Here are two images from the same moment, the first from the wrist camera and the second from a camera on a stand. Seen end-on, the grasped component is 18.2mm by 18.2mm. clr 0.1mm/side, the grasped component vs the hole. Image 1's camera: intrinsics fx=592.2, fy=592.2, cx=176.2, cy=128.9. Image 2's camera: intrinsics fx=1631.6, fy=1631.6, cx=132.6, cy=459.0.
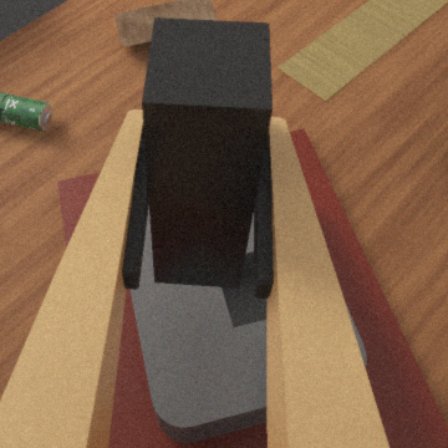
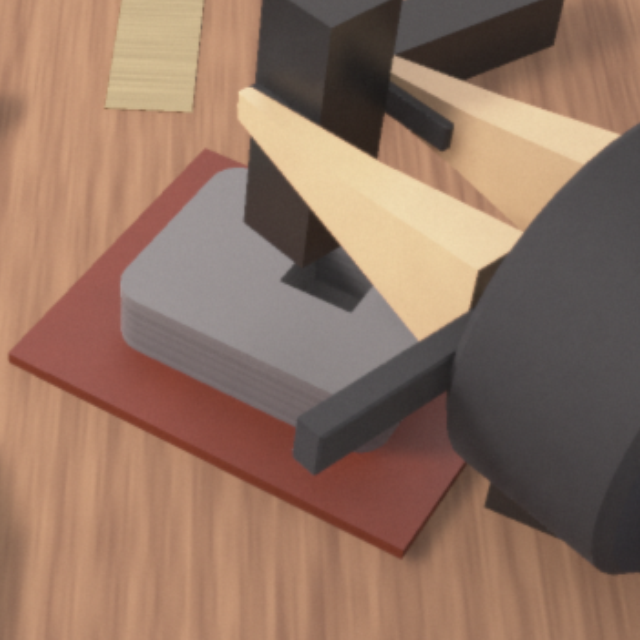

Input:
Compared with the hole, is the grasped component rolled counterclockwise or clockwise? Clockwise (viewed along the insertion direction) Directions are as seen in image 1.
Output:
clockwise

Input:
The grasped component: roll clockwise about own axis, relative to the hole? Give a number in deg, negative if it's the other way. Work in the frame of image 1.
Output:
+17

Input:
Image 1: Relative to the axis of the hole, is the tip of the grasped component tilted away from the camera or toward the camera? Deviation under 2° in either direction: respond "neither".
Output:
neither

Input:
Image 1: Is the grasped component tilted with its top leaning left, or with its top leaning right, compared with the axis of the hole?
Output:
right

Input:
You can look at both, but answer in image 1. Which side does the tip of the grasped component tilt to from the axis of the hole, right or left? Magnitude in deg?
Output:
left, 2°

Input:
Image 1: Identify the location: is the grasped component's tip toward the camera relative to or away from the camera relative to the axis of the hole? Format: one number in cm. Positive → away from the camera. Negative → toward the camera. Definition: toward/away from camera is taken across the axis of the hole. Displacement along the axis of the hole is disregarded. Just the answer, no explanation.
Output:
-0.38
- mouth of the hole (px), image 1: (257, 284)
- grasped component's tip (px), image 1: (198, 247)
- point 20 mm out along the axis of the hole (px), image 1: (263, 247)
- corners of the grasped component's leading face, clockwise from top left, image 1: (162, 210), (239, 215), (239, 288), (154, 282)
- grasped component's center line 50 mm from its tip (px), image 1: (207, 95)
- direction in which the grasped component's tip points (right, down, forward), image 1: [0.00, 0.64, 0.77]
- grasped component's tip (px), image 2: (304, 227)
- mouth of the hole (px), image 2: (335, 272)
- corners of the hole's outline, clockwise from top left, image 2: (319, 233), (390, 264), (351, 313), (279, 281)
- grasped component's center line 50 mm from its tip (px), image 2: (329, 23)
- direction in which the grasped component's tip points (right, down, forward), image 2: [-0.01, 0.65, 0.76]
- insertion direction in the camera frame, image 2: [0.01, 0.63, 0.78]
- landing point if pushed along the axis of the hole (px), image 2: (296, 310)
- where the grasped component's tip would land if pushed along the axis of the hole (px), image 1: (200, 293)

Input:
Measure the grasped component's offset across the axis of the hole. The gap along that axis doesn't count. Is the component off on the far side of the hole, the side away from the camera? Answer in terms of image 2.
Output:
No
